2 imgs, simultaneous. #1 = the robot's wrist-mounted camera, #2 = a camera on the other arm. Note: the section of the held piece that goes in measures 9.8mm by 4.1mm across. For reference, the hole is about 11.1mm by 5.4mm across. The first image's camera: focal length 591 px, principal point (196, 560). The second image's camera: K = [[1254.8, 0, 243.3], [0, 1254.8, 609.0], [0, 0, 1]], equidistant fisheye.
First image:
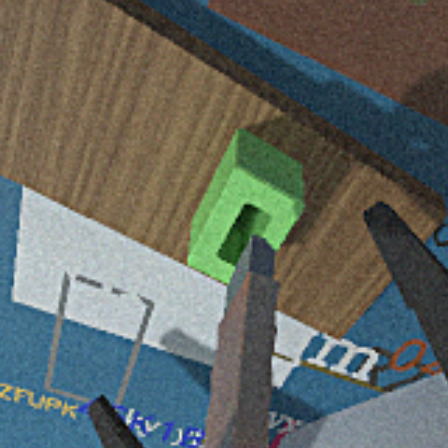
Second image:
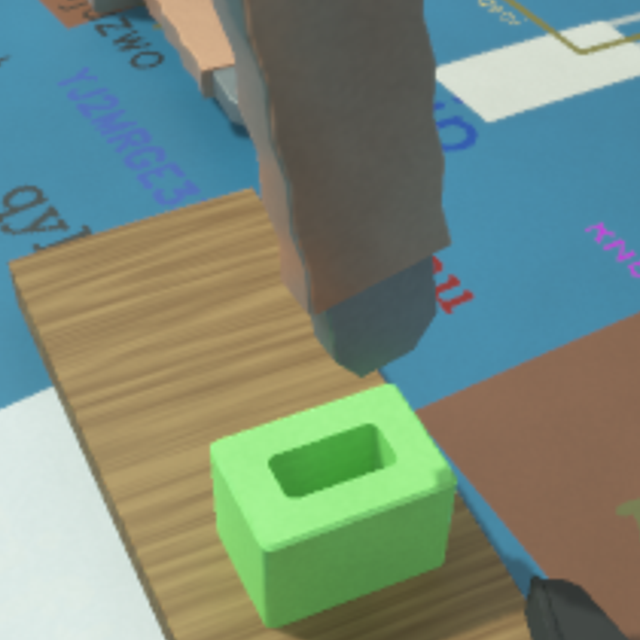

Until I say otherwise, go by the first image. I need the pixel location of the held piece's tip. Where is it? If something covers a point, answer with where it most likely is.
(252, 249)

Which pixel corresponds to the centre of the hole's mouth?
(243, 237)

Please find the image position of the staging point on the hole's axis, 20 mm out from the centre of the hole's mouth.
(240, 309)

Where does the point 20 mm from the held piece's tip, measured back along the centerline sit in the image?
(242, 349)

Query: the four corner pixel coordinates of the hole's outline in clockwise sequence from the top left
(245, 200), (273, 216), (241, 269), (215, 256)

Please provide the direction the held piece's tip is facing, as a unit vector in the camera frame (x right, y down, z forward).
[0.11, -0.93, 0.36]

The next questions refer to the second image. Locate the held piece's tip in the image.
(381, 355)

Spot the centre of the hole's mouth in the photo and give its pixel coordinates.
(332, 460)

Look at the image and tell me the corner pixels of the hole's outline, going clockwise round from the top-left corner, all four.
(264, 458), (374, 420), (401, 462), (288, 502)

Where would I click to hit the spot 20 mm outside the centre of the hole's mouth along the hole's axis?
(337, 299)

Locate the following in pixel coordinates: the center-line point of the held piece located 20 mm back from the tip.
(355, 187)

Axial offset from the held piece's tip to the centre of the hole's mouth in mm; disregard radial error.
11 mm

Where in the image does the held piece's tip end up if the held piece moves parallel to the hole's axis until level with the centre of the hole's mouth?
(375, 438)

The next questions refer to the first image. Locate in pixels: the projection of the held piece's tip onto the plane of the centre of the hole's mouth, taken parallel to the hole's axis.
(253, 211)

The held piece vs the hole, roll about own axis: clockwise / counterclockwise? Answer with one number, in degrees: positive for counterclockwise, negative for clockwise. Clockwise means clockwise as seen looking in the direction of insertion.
5

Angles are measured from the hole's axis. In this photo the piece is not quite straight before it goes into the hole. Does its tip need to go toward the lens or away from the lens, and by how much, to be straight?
Away from the lens, 9°

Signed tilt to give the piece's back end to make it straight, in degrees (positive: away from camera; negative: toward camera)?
-9°

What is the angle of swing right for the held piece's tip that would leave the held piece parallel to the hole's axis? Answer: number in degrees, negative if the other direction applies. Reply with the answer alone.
-3

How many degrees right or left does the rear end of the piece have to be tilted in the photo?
3° right.

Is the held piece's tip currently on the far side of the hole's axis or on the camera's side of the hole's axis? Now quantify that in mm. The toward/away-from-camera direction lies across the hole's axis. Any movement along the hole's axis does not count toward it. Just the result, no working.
4 mm to the camera's side

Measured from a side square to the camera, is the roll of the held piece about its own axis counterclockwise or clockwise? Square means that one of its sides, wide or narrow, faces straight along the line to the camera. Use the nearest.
clockwise
